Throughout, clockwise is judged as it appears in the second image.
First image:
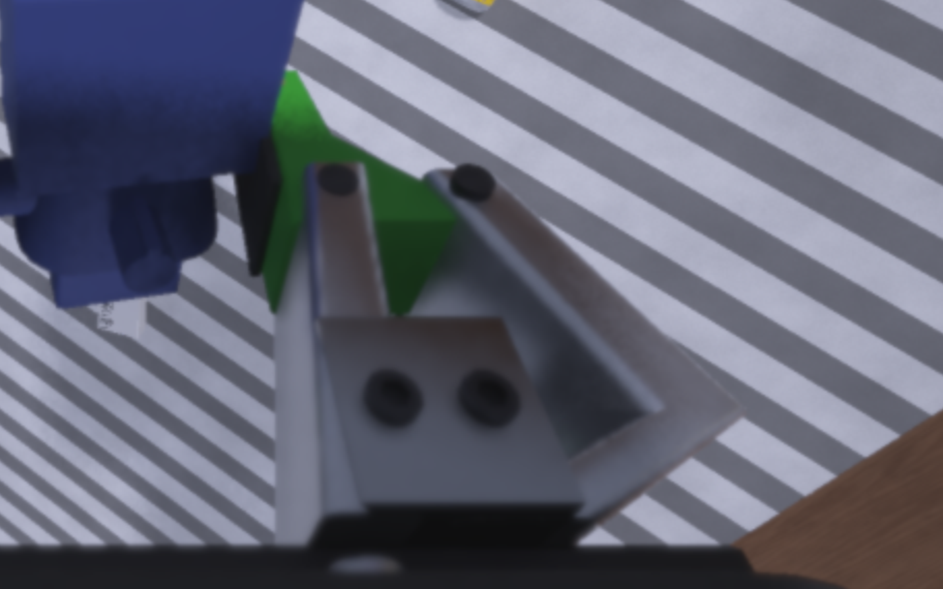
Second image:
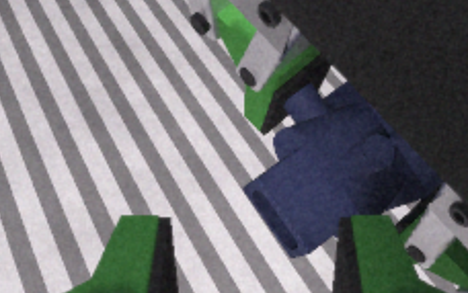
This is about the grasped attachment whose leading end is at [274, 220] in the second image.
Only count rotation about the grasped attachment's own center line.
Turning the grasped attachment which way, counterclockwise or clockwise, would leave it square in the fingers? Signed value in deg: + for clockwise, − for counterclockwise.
-13
